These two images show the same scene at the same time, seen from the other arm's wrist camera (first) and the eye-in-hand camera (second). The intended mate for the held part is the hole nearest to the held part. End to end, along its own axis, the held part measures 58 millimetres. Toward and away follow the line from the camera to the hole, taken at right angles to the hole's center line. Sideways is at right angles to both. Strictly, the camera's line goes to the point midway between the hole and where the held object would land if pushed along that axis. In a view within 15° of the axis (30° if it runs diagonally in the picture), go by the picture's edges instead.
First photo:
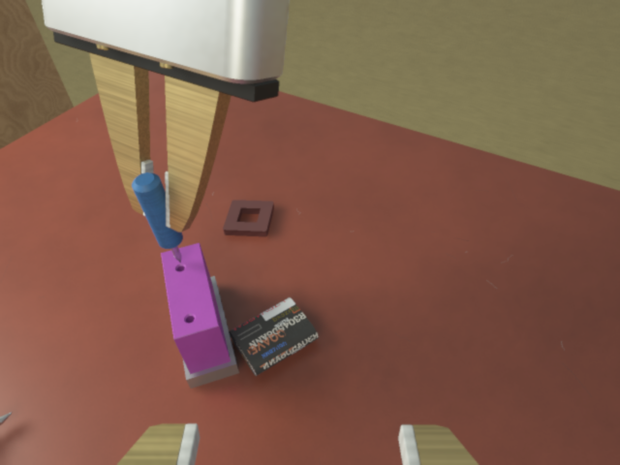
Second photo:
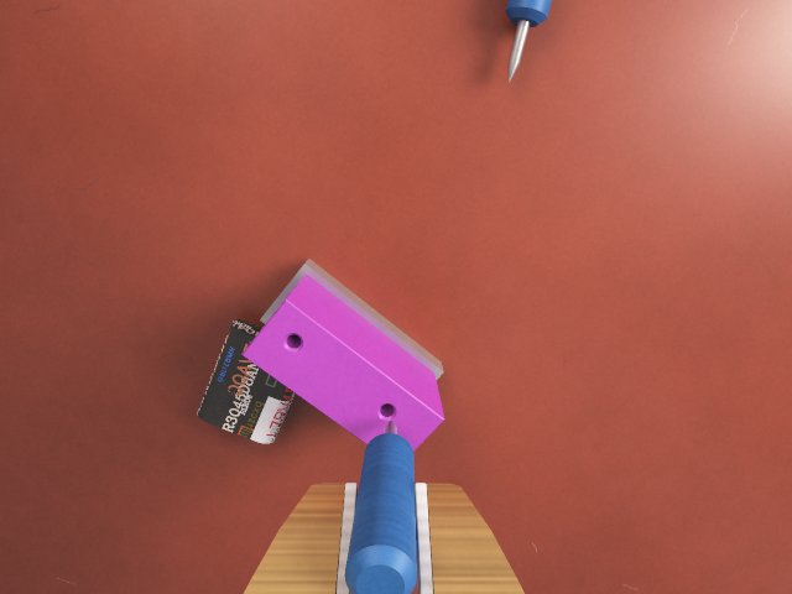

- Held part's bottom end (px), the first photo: [180, 262]
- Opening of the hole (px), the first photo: [180, 267]
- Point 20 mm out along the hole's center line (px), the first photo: [170, 240]
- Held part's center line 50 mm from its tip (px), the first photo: [150, 192]
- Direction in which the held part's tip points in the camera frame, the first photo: [0.06, 0.65, 0.76]
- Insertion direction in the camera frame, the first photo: [0.06, 0.70, 0.71]
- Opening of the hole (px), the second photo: [387, 411]
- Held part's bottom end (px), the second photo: [391, 420]
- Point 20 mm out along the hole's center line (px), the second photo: [386, 453]
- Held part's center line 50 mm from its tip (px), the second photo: [382, 549]
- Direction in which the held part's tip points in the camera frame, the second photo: [0.02, -0.21, 0.98]
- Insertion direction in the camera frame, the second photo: [-0.01, -0.27, 0.96]
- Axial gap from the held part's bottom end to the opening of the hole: 1 mm
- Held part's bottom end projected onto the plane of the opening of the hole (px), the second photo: [391, 418]
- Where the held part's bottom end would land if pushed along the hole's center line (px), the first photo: [181, 264]

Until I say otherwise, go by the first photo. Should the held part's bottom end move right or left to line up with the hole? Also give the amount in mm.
Left, 1 mm

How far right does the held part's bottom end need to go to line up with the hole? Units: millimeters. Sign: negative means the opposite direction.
-1

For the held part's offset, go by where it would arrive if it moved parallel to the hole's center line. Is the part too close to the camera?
No.

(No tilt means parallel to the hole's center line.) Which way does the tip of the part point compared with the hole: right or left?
Right

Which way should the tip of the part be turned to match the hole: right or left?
Left

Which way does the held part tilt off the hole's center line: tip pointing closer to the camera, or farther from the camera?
Farther

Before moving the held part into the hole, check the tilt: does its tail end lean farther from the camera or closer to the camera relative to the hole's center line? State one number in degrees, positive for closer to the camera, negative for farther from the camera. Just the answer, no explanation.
4
